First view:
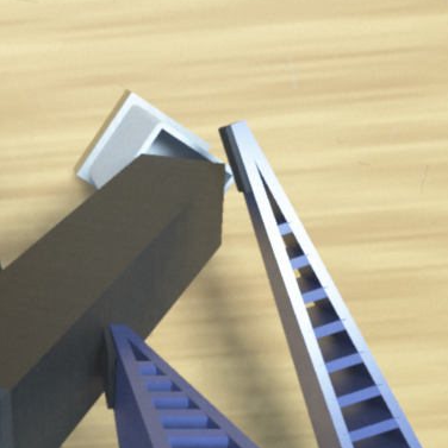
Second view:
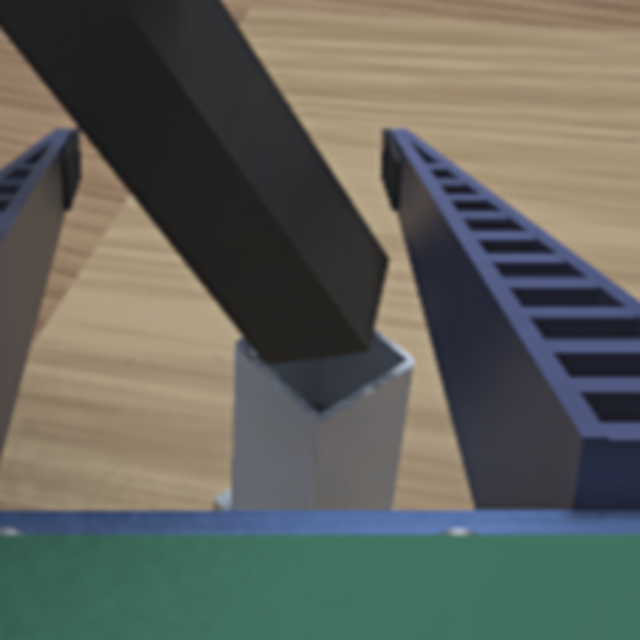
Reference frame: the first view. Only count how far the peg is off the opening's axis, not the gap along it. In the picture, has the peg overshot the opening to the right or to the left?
It has overshot to the right.

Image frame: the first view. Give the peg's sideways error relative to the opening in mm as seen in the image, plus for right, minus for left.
+0.9 mm

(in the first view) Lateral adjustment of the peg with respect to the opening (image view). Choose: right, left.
Left

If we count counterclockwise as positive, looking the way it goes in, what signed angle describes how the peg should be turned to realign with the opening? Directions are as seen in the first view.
-33°

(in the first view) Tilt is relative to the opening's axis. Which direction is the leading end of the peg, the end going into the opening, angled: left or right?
right

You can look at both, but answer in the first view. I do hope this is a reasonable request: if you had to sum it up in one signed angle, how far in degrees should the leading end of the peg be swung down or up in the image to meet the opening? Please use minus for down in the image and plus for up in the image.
-10°

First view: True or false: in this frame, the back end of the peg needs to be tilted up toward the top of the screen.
True
